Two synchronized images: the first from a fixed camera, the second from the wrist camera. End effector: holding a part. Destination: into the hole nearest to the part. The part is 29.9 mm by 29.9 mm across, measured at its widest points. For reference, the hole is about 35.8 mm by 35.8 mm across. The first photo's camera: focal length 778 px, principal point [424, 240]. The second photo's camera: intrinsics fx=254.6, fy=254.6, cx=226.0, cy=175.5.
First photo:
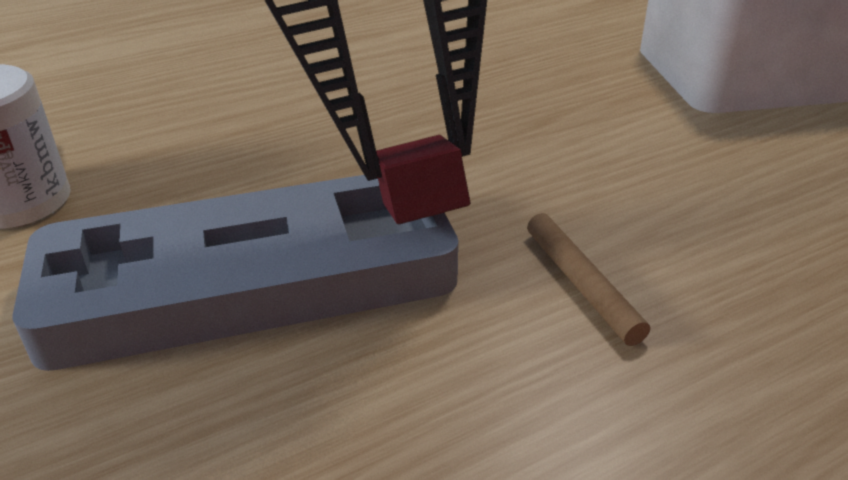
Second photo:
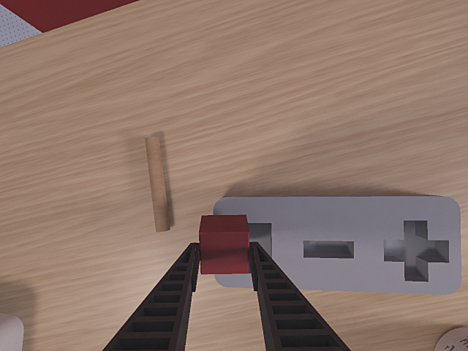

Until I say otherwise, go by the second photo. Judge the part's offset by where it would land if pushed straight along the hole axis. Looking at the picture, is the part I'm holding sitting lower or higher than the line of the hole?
higher
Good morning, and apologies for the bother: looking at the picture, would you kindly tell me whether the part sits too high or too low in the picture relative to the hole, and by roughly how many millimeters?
Too high, by 11.2 mm
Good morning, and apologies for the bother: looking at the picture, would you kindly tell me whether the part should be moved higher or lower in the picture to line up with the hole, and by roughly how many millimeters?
Lower, by 11.2 mm
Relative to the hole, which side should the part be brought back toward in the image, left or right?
Right
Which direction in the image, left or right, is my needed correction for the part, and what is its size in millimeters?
Right, 15.2 mm
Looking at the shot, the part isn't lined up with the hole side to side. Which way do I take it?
Right
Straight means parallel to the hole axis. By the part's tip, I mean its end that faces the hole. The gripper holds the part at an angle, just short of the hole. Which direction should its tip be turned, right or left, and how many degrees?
Right, 6.5 degrees
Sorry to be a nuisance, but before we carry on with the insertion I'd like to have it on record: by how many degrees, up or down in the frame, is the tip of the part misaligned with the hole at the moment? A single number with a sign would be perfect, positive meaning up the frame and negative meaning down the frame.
+18.4°
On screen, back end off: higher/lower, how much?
Lower, 18.4°
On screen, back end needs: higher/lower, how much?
Higher, 18.4°
